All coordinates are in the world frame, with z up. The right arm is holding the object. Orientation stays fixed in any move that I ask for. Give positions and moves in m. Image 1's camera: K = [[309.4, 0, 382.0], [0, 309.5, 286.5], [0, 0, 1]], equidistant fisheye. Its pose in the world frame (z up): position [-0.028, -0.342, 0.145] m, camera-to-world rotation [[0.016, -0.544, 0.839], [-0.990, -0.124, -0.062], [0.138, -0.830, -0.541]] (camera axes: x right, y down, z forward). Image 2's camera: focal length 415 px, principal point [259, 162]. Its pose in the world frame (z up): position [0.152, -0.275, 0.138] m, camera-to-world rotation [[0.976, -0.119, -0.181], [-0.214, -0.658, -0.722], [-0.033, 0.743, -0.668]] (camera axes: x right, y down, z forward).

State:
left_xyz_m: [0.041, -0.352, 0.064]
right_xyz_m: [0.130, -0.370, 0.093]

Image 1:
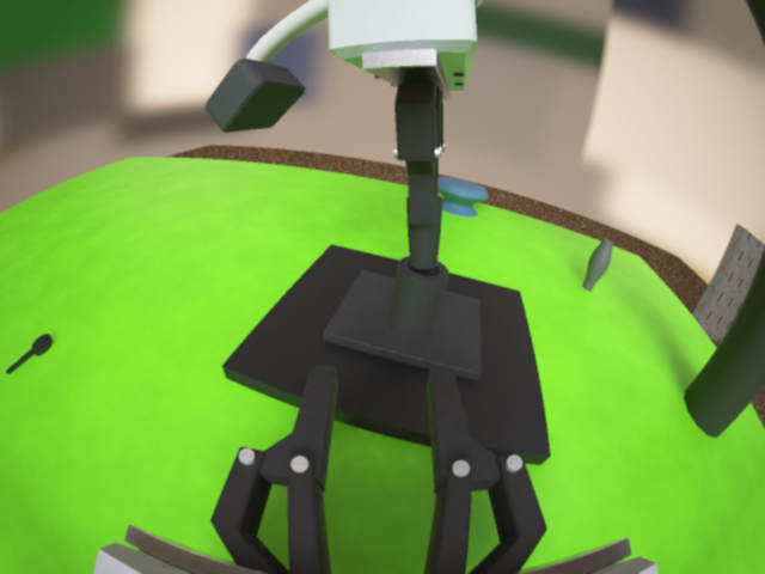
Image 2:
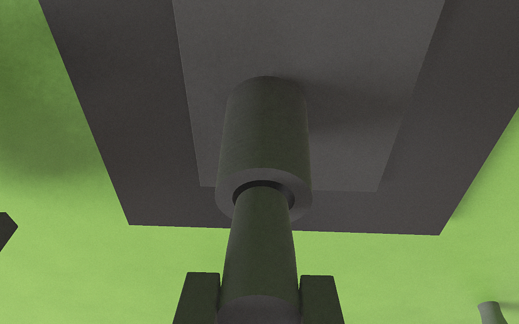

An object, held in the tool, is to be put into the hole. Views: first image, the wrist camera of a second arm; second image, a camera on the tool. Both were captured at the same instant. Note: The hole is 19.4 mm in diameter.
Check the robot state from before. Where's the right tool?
[0.130, -0.370, 0.093]

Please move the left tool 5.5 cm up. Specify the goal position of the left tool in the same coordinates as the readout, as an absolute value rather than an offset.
[0.041, -0.352, 0.119]
